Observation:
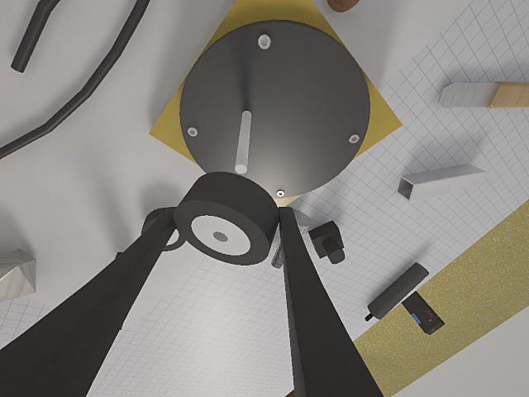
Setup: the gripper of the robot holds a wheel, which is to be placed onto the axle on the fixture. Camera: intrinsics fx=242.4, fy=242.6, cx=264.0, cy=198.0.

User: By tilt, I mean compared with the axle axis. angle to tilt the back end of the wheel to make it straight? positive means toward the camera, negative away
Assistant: +3.4°

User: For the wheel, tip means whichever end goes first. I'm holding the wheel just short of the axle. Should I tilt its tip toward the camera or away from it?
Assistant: Away from the camera.

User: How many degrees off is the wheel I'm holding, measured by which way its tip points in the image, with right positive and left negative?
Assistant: 16.0°

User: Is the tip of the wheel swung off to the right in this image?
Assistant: Yes.

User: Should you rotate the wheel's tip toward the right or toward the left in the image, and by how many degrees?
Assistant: Toward the left, 16.0°
